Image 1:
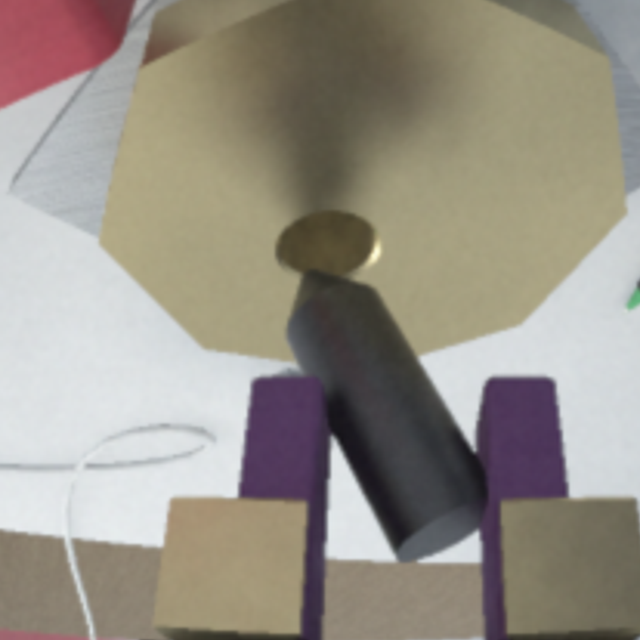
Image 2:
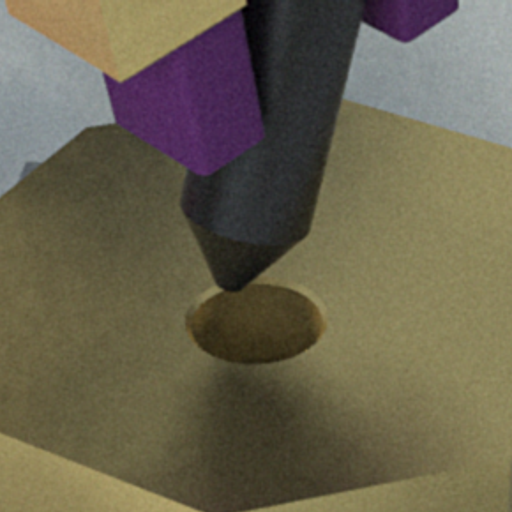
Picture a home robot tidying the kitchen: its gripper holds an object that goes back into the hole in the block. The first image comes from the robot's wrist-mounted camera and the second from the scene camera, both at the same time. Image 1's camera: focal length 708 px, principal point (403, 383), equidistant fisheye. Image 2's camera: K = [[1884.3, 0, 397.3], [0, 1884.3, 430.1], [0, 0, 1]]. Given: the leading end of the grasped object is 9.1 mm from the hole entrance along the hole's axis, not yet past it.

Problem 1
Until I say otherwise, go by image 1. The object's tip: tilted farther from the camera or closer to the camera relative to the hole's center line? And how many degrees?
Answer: 0 degrees
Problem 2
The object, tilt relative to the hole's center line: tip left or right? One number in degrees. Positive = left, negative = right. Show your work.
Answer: Tip at (310, 276)
50 mm back along its center line: (410, 458)
If it were straight, that would be at (330, 478)
The difference has a component of 81.6 px right
At about 5.27 px/mm, that's 81.6 / 5.27 = 15.5 mm
Its back end leans asin(15.5 / 50) = 18° that way, so its tip points left
Final answer: 18
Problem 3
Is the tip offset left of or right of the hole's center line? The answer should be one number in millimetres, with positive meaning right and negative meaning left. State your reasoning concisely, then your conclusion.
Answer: Tip at (310, 276), hole at (328, 248)
Gap along the axis ≈ 9.1 mm
Pushed straight in, it lands at (307, 247)
Its miss has a component of 19.9 px left
Scale that way ≈ 4.25 px/mm
Offset = 19.9 / 4.25 = 4.7 mm
Final answer: -4.7
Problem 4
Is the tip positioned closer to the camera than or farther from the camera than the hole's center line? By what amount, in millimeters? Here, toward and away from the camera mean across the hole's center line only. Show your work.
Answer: Image 1: tip at (310, 276), hole at (328, 248)
Image 2: tip at (229, 285), hole at (256, 319)
Let g be the gap along the axis, d the offset away from image 1's camera, and s the offset to the right in image 1
s ≈ -4.7 mm
In image 1 it looks 5.8 mm out along the axis: 0.73 g + 0.68 d + 0.01 s = 5.8
In image 2 it looks 6.0 mm out along the axis: 0.79 g - 0.49 d + 0.37 s = 6.0
Solving: g = 9.1 mm, d = -1.2 mm
Final answer: Closer, 1.2 mm
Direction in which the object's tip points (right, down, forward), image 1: [-0.45, -0.77, 0.46]
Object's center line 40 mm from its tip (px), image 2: (278, 67)
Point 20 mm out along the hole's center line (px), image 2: (251, 225)
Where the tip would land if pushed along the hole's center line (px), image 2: (231, 327)
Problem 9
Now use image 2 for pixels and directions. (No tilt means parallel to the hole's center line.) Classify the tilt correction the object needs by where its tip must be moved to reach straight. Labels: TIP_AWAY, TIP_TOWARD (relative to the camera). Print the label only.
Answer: TIP_AWAY
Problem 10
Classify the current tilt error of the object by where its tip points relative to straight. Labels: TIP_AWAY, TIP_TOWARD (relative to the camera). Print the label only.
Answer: TIP_TOWARD
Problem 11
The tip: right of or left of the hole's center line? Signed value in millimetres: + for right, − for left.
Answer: -4.4
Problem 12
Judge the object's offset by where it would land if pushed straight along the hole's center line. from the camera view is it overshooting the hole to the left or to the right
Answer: to the left
